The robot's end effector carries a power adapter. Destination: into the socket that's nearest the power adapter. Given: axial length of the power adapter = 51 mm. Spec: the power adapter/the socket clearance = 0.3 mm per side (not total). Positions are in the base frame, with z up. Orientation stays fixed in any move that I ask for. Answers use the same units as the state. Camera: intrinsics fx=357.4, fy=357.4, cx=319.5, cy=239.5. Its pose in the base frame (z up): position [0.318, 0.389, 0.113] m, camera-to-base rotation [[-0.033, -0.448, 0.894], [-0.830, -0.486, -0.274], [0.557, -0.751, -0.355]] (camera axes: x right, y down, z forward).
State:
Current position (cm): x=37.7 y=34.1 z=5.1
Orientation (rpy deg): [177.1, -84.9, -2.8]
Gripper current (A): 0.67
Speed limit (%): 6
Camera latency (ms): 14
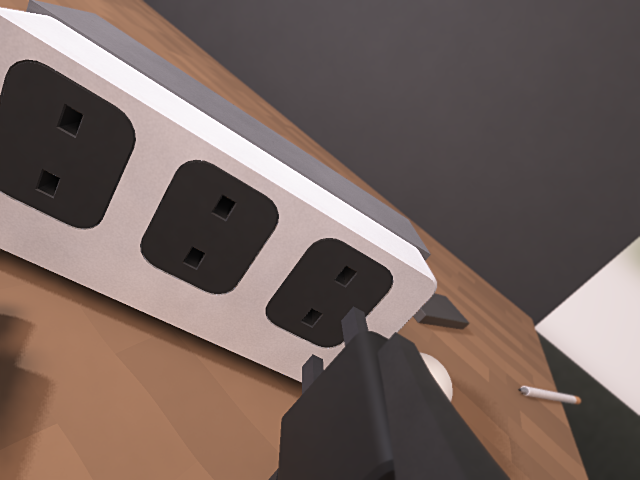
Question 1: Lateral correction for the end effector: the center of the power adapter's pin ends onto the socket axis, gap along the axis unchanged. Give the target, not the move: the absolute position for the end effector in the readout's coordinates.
x=37.7 y=34.1 z=5.1

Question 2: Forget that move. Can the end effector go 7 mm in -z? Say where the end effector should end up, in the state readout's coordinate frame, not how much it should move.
x=37.7 y=34.1 z=4.4

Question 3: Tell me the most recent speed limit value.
6%
